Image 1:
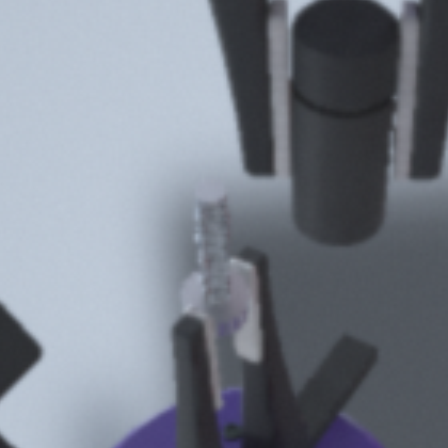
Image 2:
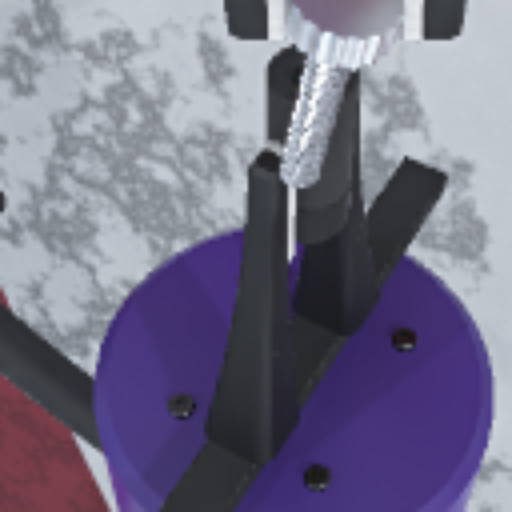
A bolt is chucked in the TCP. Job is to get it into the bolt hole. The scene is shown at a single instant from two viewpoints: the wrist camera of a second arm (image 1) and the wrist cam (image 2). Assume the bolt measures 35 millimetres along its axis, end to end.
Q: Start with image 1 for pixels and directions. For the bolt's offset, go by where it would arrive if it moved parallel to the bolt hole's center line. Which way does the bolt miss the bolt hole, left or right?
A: left
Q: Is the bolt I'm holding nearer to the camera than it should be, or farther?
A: It's farther than it should be.
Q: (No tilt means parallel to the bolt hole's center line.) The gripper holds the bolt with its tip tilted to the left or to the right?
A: The tip is tilted to the right.
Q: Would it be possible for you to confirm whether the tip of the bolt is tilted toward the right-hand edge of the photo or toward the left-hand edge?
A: It is tilted toward the right-hand edge.
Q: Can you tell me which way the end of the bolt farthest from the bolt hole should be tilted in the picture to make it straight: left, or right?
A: Right
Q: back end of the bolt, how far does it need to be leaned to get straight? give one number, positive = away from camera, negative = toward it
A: -10°
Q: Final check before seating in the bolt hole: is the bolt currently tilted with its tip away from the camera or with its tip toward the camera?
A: It is tilted with its tip 10° toward the camera.
